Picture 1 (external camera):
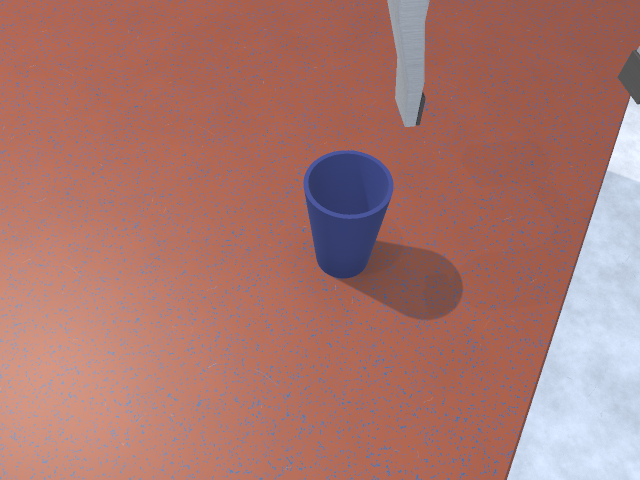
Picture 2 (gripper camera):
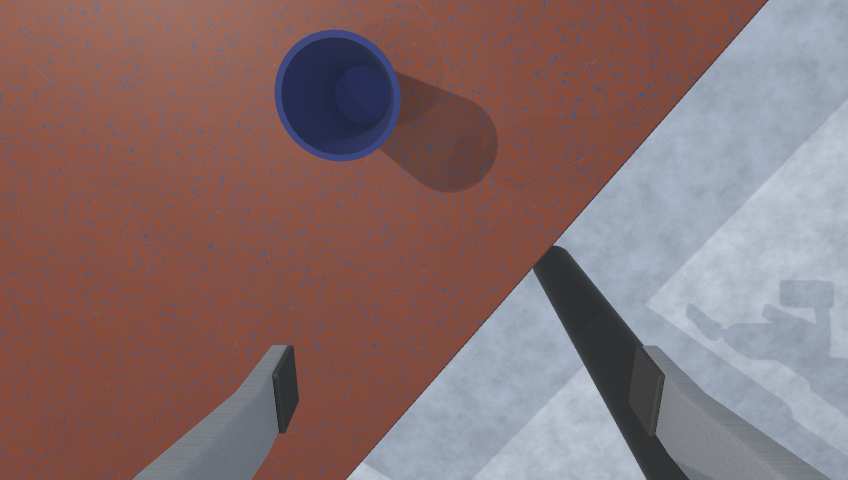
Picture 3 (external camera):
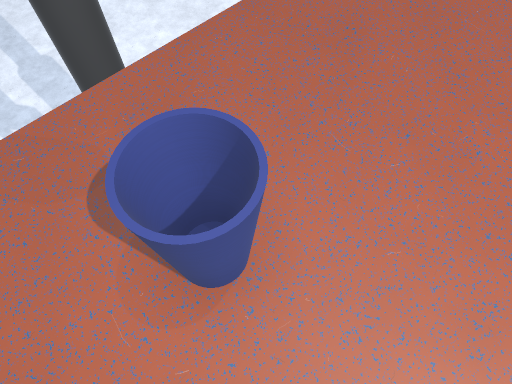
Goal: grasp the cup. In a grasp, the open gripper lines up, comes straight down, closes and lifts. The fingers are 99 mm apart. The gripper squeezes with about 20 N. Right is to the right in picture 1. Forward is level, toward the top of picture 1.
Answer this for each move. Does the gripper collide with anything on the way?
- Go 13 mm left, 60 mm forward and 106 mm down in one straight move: No
